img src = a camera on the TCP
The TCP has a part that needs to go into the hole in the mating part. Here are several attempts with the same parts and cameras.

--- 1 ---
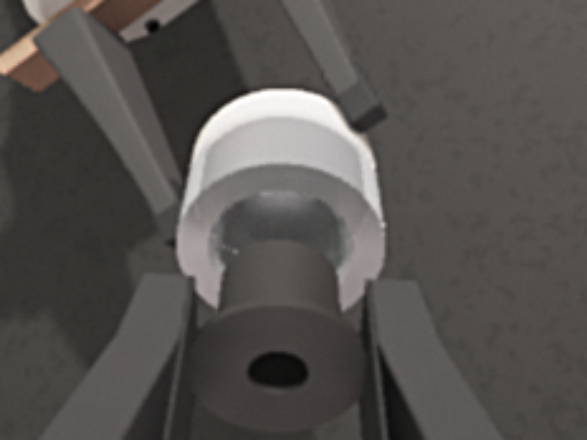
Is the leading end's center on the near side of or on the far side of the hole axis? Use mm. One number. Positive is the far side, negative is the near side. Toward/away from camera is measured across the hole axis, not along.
0.0
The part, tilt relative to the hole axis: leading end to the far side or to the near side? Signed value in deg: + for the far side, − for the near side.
0
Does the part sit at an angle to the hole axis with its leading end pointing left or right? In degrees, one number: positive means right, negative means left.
0
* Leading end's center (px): [280, 286]
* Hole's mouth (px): [281, 250]
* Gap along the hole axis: 11.7 mm

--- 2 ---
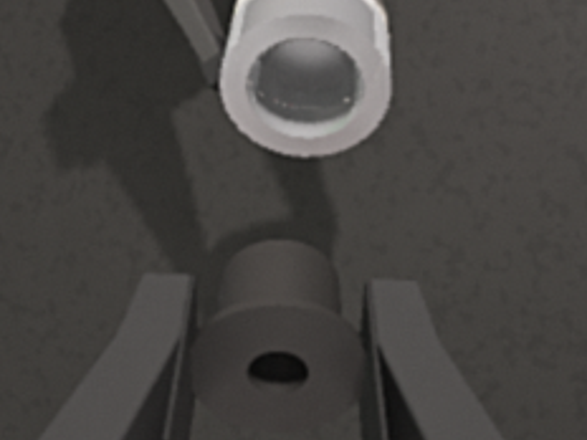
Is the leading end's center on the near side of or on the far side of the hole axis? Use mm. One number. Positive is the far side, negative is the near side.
3.4
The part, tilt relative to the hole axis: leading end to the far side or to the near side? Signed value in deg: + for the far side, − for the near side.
7
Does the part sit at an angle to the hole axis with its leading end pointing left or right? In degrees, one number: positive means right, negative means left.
-2
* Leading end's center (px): [280, 286]
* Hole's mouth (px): [305, 90]
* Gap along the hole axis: 66.3 mm

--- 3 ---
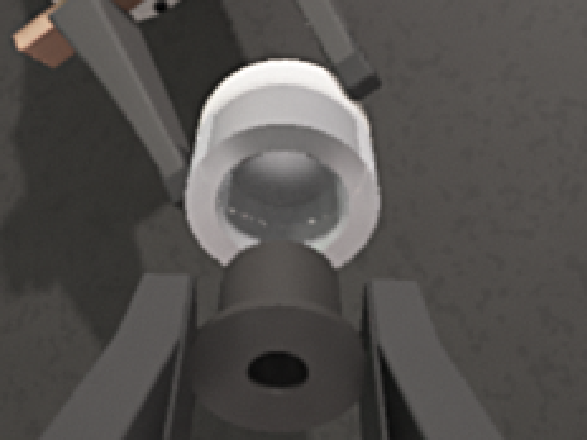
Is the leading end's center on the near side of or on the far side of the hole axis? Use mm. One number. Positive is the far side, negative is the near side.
0.0
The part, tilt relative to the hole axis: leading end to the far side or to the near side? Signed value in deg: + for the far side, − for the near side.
0
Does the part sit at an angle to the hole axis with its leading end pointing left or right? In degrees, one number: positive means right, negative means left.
0
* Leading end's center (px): [280, 286]
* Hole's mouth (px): [282, 207]
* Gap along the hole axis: 27.8 mm
